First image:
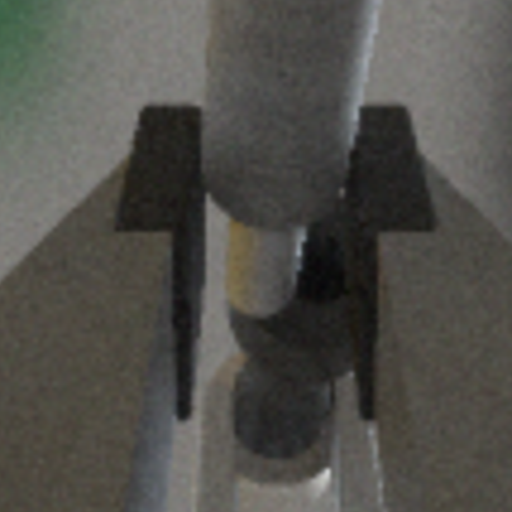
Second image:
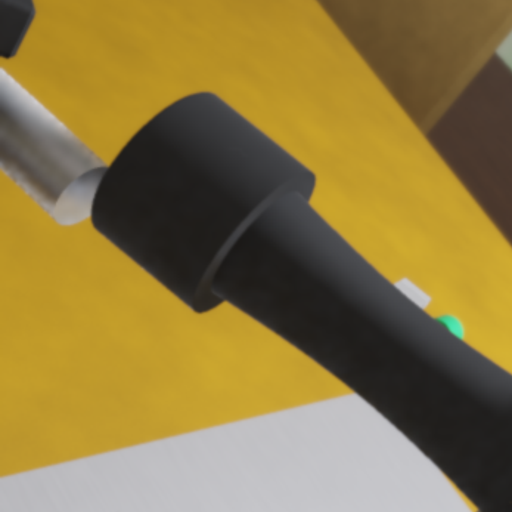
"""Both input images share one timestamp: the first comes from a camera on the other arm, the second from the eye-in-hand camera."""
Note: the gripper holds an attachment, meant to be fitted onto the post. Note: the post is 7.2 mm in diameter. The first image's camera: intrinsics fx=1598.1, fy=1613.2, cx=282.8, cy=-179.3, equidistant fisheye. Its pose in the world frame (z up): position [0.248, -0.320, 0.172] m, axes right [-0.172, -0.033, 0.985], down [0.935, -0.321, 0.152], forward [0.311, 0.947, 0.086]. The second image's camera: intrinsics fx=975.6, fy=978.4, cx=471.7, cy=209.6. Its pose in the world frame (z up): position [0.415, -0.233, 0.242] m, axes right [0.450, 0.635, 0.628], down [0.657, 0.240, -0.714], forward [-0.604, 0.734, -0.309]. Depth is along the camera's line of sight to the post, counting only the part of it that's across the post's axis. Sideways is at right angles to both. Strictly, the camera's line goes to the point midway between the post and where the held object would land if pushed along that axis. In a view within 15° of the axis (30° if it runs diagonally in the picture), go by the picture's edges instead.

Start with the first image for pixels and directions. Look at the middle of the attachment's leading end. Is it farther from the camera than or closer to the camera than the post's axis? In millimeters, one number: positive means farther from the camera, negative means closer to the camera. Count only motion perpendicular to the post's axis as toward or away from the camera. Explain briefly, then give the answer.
The first image: leading end at (318, 268), post at (259, 283)
The second image: leading end at (157, 161), post at (85, 196)
Let g be the gap along the axis, d the offset away from the first image's camera, and s the offset to the right in the first image
s ≈ 5.7 mm
In the first image it looks -2.3 mm out along the axis: 0.45 g - 0.89 d + 0.03 s = -2.3
In the second image it looks 2.3 mm out along the axis: 0.87 g + 0.39 d - 0.29 s = 2.3
Solving: g = 2.7 mm, d = 4.1 mm
Answer: 4.1
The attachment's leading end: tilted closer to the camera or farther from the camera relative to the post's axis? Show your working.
Leading end at (318, 268)
50 mm back along its center line: (280, 400)
If it were straight, that would be at (284, 443)
The difference has a component of 41.4 px farther from the camera
At about 7.01 px/mm, that's 41.4 / 7.01 = 5.9 mm
Its tail end leans asin(5.9 / 50) = 7° that way, so its leading end points closer to the camera
Answer: Closer
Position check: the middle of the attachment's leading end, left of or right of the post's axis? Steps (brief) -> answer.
Leading end at (318, 268), post at (259, 283)
Gap along the axis ≈ 2.7 mm
Pushed straight on, it lands at (320, 256)
Its miss has a component of 56.3 px right
Scale that way ≈ 9.92 px/mm
Offset = 56.3 / 9.92 = 5.7 mm
Answer: Right
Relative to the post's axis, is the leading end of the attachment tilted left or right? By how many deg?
2° right
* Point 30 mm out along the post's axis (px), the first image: (244, 399)
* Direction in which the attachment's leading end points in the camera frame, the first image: [0.08, -0.59, -0.80]
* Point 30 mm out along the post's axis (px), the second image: (307, 400)
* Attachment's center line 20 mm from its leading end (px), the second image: (312, 288)
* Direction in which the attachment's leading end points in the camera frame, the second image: [-0.78, -0.62, 0.10]
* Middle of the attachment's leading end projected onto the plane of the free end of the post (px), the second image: (138, 145)
